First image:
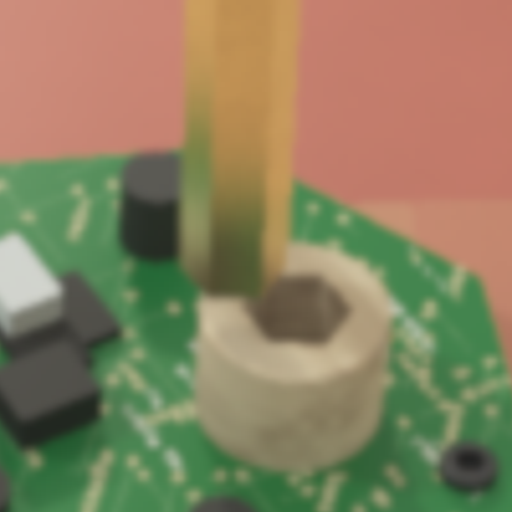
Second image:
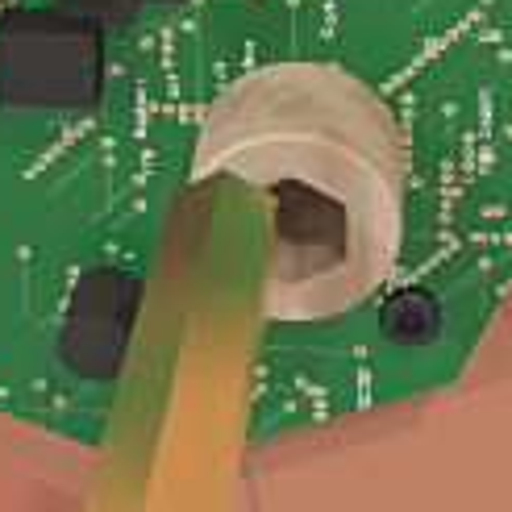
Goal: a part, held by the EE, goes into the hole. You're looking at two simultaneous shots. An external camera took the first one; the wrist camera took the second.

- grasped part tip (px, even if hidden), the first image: (233, 270)
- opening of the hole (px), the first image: (296, 308)
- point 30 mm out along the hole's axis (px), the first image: (324, 54)
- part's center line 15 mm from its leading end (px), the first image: (237, 144)
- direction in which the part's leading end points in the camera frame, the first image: [0.03, 0.69, 0.73]
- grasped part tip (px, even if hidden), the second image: (225, 218)
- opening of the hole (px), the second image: (291, 231)
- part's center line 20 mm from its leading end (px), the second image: (191, 370)
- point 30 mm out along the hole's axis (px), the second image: (263, 480)
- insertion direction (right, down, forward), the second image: [0.09, -0.38, 0.92]
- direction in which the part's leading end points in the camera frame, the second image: [0.12, -0.35, 0.93]
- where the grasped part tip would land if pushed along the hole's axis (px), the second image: (230, 190)
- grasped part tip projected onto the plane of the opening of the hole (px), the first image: (230, 302)
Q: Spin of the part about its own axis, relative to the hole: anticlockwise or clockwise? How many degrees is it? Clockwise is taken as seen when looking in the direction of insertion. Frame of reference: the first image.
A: 0 degrees
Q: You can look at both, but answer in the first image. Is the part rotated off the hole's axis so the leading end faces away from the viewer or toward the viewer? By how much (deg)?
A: 0 degrees
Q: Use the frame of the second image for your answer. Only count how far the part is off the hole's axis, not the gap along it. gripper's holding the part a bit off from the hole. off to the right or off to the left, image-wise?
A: to the left
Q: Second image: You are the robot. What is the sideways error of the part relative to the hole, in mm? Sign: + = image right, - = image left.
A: -5.1 mm
